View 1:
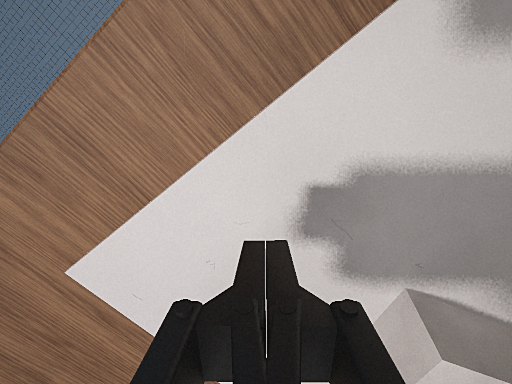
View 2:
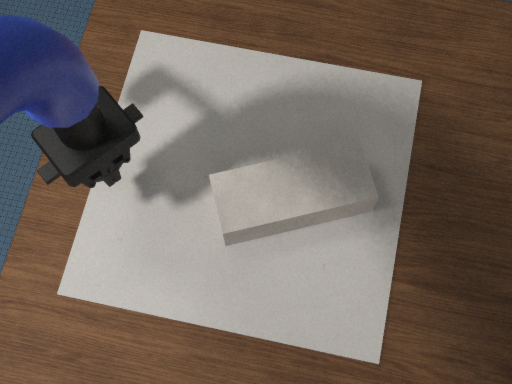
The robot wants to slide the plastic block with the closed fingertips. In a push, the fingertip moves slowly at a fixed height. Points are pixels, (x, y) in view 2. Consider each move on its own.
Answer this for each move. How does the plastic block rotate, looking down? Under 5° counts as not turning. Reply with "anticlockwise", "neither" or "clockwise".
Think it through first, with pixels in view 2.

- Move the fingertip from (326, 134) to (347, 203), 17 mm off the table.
Center of mass: (292, 193)
Looking along the push, its line passes 53 mm left of the center of mass.
Pushing on the left turns it clockwise.
Answer: clockwise

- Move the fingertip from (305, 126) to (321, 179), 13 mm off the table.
Center of mass: (292, 193)
Looking along the push, its line passes 35 mm left of the center of mass.
Pushing on the left turns it clockwise.
Answer: clockwise

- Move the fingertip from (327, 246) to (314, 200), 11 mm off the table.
Center of mass: (292, 193)
Looking along the push, its line passes 22 mm right of the center of mass.
Pushing on the right turns it counterclockwise.
Answer: anticlockwise

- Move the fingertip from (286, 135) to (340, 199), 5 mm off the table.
Center of mass: (292, 193)
Looking along the push, its line passes 40 mm left of the center of mass.
Pushing on the left turns it clockwise.
Answer: clockwise

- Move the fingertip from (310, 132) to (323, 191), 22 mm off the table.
Center of mass: (292, 193)
Looking along the push, its line passes 32 mm left of the center of mass.
Pushing on the left turns it clockwise.
Answer: clockwise
